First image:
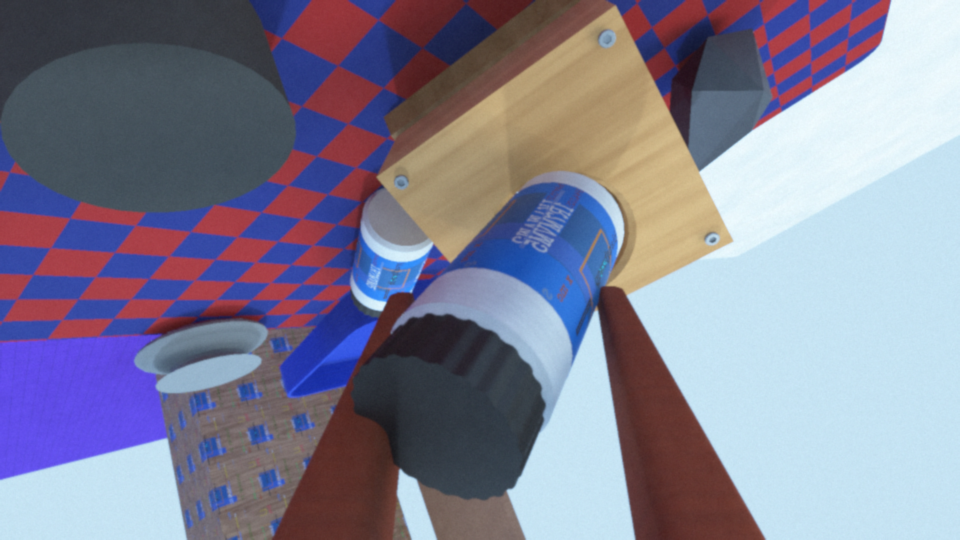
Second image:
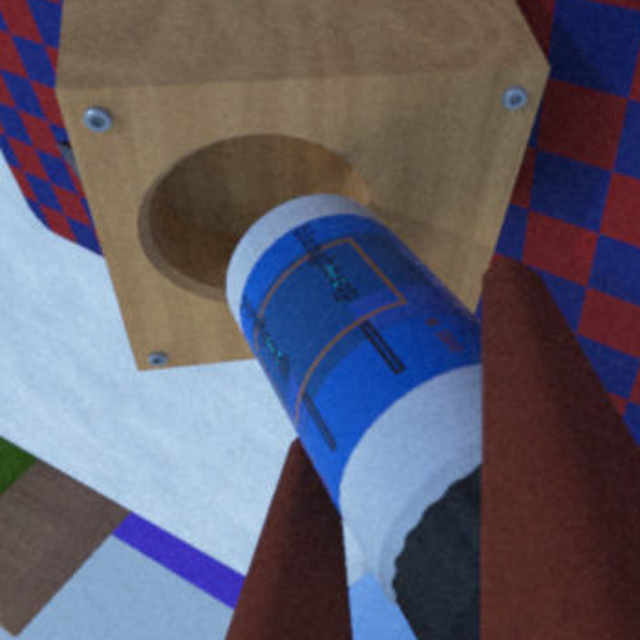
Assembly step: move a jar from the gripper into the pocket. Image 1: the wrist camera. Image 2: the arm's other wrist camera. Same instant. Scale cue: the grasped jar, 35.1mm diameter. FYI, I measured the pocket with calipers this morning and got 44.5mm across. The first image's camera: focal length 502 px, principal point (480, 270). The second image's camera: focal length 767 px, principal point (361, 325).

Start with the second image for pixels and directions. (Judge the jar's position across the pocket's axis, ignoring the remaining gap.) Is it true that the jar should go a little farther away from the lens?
No
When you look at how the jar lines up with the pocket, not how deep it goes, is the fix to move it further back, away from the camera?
No
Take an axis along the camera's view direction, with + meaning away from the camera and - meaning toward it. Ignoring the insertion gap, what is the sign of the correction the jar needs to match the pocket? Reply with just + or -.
-
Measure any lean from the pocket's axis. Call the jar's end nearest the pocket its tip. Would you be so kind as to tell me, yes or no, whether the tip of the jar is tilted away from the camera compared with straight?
Yes
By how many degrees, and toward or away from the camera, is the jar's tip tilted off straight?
17 degrees, away from the camera.
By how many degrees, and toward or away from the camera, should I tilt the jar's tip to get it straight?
17 degrees, toward the camera.
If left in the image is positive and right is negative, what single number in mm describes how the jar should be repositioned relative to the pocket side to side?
+7.7 mm
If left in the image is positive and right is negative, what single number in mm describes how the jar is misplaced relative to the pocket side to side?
-7.7 mm
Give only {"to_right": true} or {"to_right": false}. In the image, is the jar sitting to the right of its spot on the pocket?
{"to_right": true}
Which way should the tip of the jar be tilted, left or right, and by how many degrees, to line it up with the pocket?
Right, 15 degrees
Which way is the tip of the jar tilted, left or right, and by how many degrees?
Left, 15 degrees
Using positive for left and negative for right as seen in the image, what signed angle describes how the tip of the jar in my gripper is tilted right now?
15°
